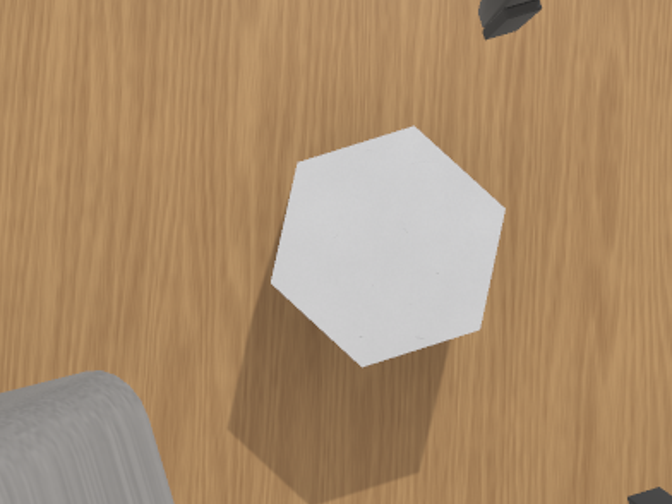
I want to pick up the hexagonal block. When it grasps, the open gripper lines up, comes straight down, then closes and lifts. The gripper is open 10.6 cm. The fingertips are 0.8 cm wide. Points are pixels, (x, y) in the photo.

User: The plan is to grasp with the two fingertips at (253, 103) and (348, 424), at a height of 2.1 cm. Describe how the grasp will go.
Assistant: It slips out as the fingers close.
